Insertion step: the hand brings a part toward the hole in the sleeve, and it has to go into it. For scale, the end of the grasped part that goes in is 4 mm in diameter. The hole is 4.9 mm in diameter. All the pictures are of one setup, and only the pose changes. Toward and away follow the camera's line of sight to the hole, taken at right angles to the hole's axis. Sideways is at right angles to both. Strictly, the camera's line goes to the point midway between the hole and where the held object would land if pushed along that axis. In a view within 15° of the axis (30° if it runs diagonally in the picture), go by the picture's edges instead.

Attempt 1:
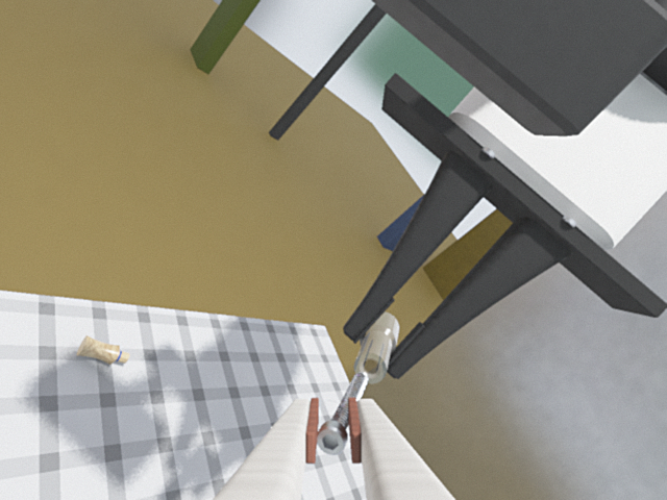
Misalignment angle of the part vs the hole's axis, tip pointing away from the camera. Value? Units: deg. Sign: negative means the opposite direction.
1
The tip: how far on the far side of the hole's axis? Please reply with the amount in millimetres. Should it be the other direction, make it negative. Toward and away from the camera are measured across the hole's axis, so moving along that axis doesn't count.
-5.7
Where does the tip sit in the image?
(361, 378)
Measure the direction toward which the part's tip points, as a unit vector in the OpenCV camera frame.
[0.27, -0.13, 0.95]

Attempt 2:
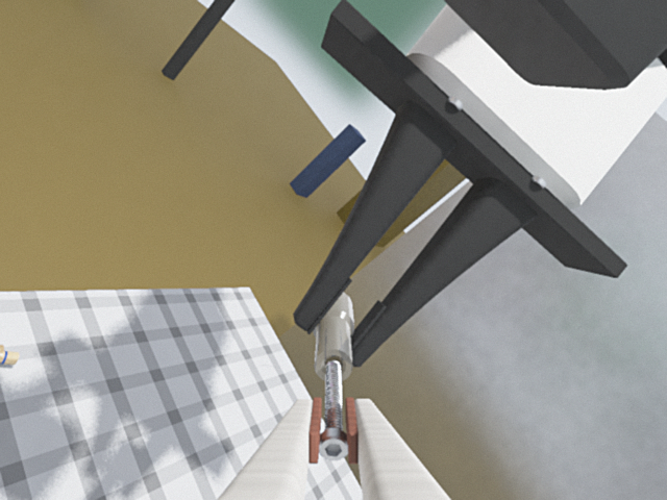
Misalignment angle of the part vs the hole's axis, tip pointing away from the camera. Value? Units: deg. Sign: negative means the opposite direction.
0
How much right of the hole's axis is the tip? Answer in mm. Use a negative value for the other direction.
0.0
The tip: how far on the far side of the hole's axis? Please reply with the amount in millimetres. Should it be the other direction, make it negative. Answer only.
0.0
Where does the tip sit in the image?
(333, 366)
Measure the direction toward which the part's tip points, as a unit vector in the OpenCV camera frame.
[0.00, -0.29, 0.96]

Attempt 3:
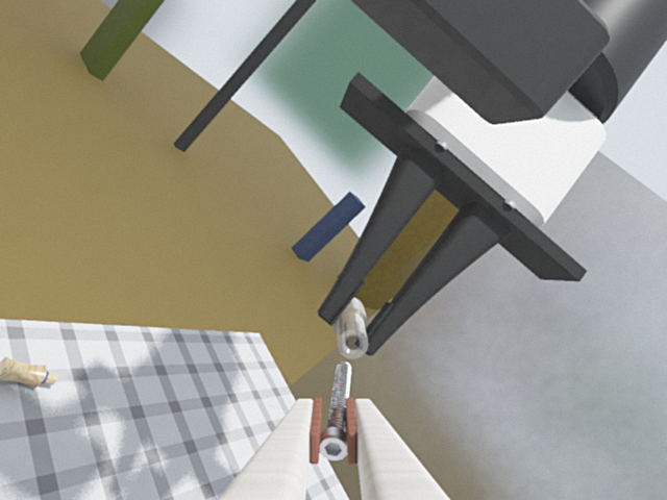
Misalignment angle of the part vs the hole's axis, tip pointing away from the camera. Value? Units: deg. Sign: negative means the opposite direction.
-8
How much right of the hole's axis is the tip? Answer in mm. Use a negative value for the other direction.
-3.2
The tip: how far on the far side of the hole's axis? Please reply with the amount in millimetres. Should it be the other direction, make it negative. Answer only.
-4.0
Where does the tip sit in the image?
(344, 367)
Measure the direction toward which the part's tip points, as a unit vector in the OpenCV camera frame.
[0.10, -0.27, 0.96]

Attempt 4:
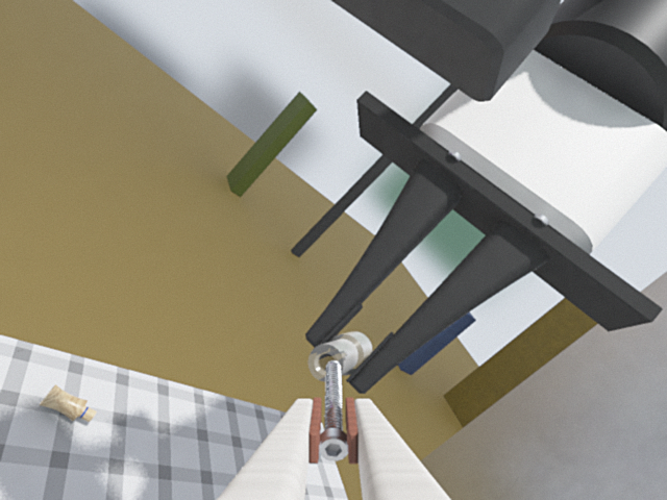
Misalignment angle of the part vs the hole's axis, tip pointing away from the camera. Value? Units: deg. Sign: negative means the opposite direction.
2
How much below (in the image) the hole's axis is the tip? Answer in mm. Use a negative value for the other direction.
1.8
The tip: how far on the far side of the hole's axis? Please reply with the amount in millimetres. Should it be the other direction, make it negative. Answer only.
-2.8
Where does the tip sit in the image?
(333, 366)
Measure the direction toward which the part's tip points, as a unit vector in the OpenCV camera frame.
[0.00, -0.29, 0.96]

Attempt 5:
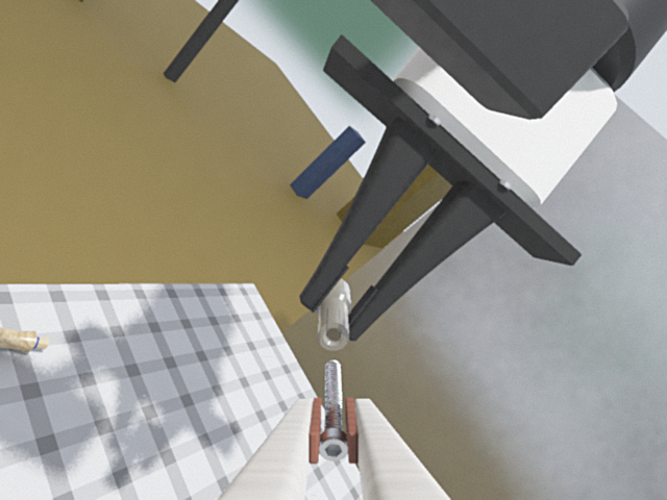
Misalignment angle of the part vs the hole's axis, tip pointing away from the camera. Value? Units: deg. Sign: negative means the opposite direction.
-1
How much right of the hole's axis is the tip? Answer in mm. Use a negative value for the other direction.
-0.1
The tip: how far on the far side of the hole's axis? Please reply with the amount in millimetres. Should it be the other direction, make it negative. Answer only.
-4.1
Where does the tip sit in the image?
(333, 366)
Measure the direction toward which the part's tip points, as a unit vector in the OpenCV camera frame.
[0.00, -0.30, 0.96]
